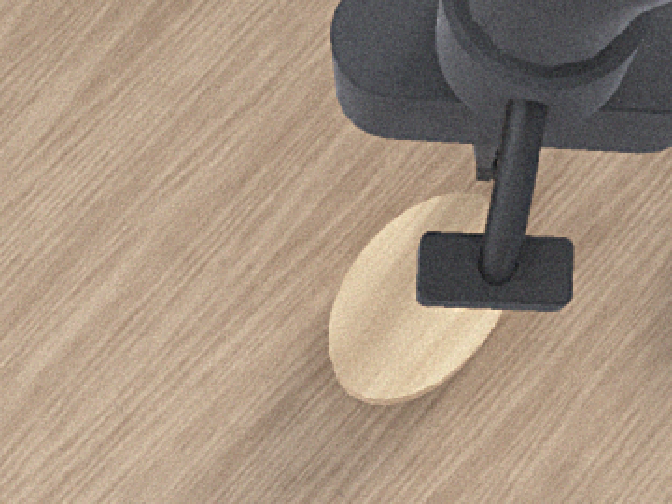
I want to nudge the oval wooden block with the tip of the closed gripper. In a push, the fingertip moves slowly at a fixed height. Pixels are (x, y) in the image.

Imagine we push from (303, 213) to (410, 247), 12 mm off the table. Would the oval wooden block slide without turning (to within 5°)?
No

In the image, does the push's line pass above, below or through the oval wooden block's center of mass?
Above it

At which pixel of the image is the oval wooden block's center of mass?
(422, 299)

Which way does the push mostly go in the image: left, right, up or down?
right
